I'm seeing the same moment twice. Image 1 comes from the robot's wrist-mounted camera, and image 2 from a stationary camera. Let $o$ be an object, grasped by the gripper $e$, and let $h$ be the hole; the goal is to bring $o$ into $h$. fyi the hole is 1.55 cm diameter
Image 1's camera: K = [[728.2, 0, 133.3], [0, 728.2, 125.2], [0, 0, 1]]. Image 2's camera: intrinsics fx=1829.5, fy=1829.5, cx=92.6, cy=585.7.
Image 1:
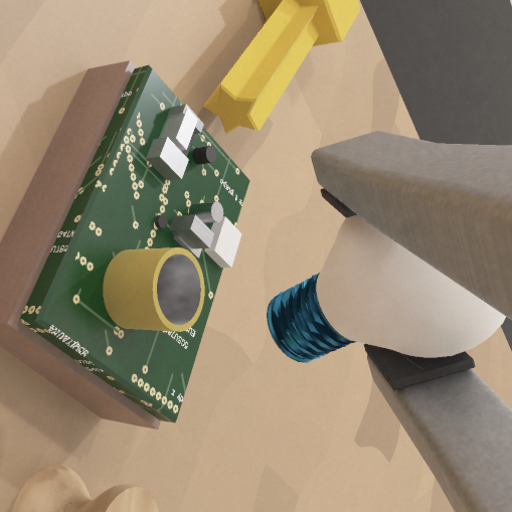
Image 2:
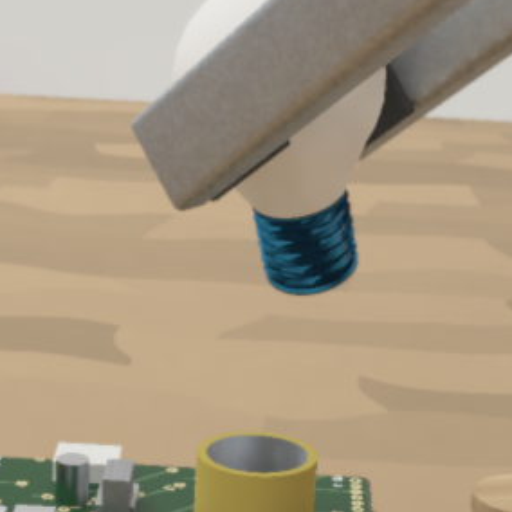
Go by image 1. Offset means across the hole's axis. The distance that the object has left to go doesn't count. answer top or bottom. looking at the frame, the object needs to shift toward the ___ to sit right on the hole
top
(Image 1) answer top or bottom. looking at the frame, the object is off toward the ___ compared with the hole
bottom
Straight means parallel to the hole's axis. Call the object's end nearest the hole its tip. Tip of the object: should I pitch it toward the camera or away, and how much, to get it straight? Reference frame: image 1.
Toward, 12°
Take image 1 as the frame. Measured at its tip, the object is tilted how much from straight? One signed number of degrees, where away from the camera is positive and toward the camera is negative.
+12°
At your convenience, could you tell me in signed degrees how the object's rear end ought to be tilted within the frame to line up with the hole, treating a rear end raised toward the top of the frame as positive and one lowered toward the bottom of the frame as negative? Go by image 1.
-20°
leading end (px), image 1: x=291, y=328
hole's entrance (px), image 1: x=179, y=289
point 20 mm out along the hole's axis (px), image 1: x=255, y=289
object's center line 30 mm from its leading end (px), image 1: x=415, y=270
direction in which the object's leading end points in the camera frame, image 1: [-0.54, 0.51, 0.67]
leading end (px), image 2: x=312, y=268
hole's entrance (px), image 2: x=257, y=453
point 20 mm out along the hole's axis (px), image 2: x=265, y=326
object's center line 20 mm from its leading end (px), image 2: x=290, y=152
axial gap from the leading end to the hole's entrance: 28 mm
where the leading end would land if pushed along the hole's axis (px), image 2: x=298, y=447
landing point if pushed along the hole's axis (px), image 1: x=180, y=322
